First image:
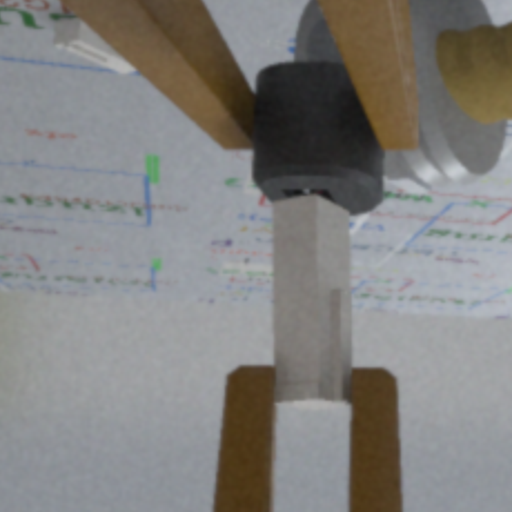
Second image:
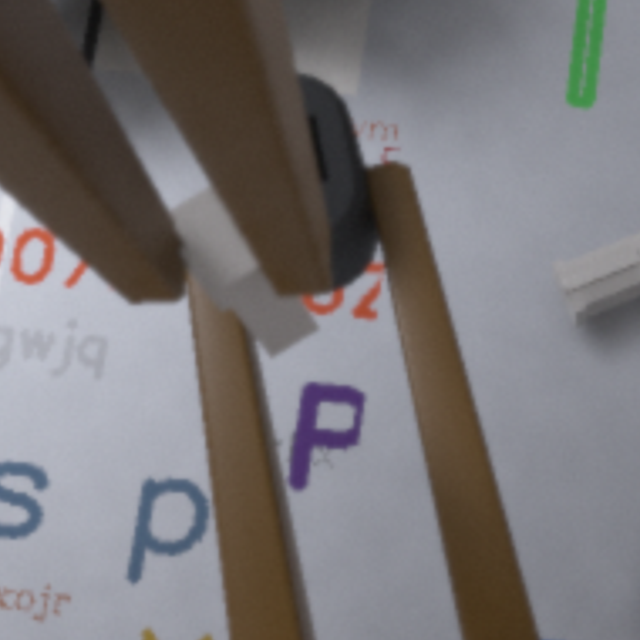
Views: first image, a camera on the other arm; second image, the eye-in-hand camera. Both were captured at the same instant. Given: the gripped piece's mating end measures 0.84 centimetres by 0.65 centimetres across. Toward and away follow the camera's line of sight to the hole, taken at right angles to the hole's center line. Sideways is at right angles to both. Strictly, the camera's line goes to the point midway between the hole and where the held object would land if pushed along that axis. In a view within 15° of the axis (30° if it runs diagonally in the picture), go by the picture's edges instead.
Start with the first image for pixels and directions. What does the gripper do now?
Swing the gripped piece's back end 2 degrees left, pivoting on its tip. Roll it 20 degrees clockwise, as seen from its back end. Shift the gripped piece 23.2 mm away from the camera. Then slide it straight in.
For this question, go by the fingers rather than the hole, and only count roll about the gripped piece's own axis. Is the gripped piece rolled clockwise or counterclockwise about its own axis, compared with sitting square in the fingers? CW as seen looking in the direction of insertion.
counterclockwise
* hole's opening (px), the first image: (310, 198)
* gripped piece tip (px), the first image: (311, 204)
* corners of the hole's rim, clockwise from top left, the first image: (281, 189), (327, 189), (338, 206), (293, 206)
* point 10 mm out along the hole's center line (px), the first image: (308, 262)
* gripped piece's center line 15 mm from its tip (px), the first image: (313, 317)
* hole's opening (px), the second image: (293, 153)
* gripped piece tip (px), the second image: (277, 314)
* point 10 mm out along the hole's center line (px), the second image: (279, 117)
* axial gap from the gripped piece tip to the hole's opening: 7.7 mm
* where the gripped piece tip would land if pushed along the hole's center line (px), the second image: (289, 335)
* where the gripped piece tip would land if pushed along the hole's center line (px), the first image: (313, 148)
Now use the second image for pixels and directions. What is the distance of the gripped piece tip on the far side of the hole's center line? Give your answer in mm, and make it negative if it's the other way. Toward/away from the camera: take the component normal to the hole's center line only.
-21.0
